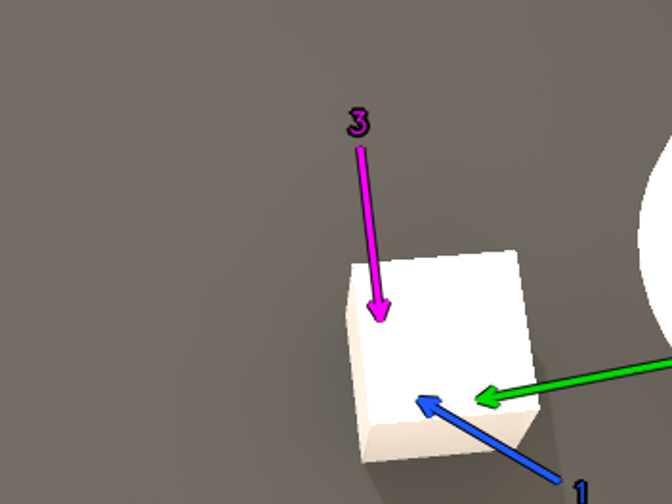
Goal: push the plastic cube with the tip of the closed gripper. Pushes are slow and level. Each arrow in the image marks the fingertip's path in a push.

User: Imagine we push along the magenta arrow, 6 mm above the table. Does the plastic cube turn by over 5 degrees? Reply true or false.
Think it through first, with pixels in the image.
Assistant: The push goes from [360, 148] to [380, 318].
In the image, it goes mostly down.
The center of mass is at [436, 359]. Projected to the push's height, it's at [432, 372].
The push's line passes left of the center of mass.
Pushing down, left of the center of mass, turns it counterclockwise.
Answer: true
